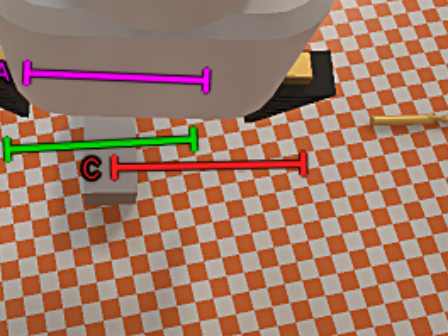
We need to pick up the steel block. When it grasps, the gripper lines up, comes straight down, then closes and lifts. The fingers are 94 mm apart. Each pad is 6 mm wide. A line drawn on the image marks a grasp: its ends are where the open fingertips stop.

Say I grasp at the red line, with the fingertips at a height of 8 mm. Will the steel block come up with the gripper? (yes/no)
no
